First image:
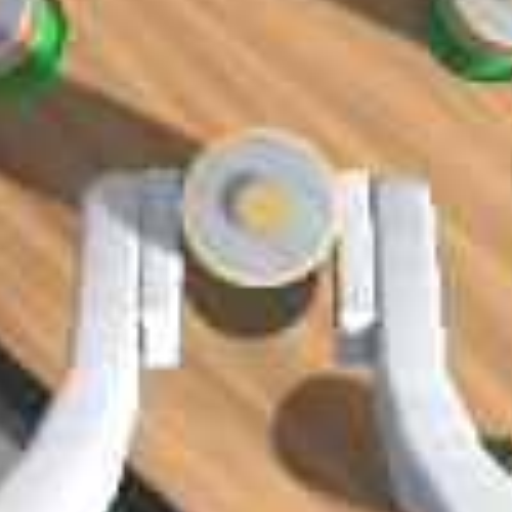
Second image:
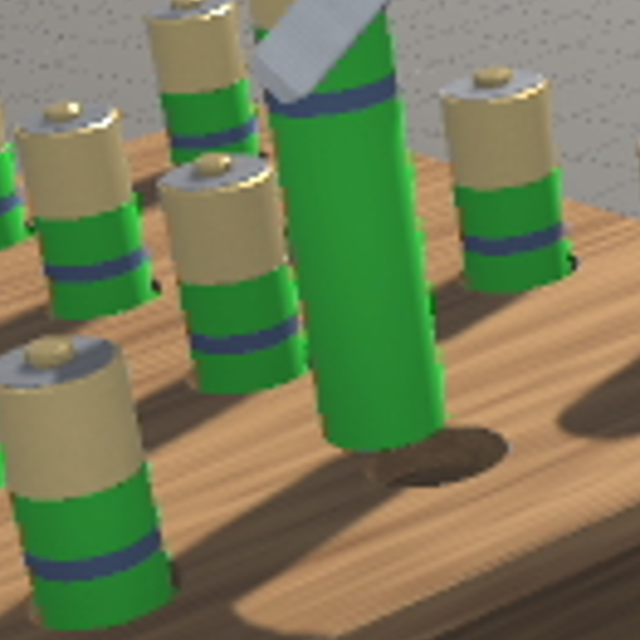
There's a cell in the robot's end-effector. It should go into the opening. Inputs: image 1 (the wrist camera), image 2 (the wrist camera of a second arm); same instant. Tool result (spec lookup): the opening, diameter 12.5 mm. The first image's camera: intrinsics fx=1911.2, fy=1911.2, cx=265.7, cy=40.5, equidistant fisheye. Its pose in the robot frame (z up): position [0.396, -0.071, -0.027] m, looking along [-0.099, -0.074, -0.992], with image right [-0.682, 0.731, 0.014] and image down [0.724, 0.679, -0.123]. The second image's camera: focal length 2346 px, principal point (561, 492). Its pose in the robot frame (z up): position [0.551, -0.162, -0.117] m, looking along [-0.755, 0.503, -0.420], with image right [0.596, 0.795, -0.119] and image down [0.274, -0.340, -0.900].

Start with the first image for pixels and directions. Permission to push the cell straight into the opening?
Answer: No. Shift the cell 4 mm toward the bottom of the picture. Then slide it straight in.
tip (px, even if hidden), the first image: (247, 225)
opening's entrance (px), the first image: (250, 269)
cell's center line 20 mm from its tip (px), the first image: (252, 218)
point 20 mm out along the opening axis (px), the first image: (251, 268)
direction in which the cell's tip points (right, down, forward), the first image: [-0.03, 0.12, 0.99]
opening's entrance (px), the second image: (434, 455)
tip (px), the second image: (384, 429)
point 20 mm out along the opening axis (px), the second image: (399, 229)
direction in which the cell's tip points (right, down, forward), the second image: [0.12, 0.91, 0.41]
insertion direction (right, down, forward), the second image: [0.12, 0.90, 0.42]
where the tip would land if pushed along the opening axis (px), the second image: (389, 458)
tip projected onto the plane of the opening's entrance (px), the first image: (246, 226)
